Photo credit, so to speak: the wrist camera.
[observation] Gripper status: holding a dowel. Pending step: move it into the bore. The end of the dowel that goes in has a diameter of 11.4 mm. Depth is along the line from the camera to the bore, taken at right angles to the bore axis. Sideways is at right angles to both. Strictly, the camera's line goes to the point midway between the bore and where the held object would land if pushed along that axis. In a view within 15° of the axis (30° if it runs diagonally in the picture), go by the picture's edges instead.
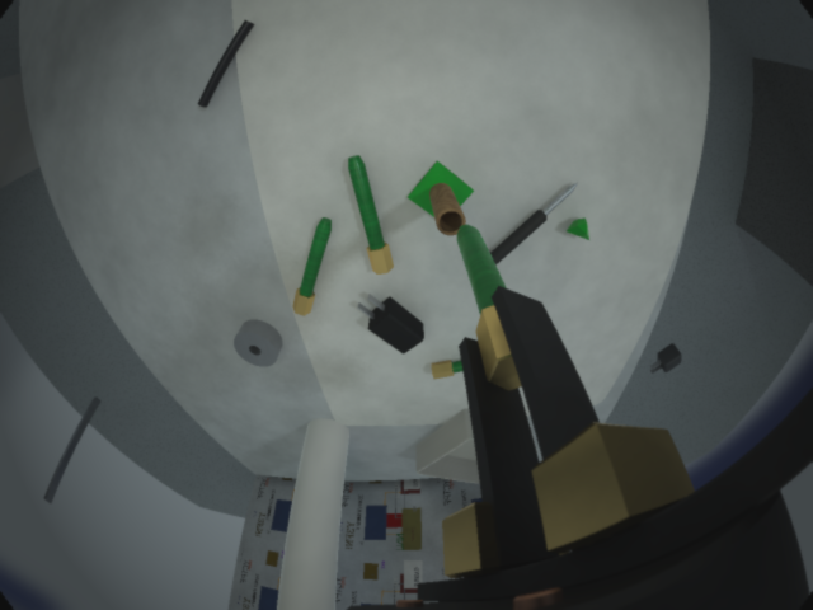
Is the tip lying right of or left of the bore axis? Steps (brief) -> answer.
Tip at (466, 231), bore at (451, 222)
Gap along the axis ≈ 16.9 mm
Pushed straight in, it lands at (460, 218)
Its miss has a component of 10.1 px right
Scale that way ≈ 1.86 px/mm
Offset = 10.1 / 1.86 = 5.4 mm
=> right
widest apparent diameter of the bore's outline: 22 px
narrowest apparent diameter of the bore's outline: 21 px
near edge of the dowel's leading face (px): (463, 224)
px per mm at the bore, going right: 1.9
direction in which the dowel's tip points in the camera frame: [0.00, -0.60, 0.80]
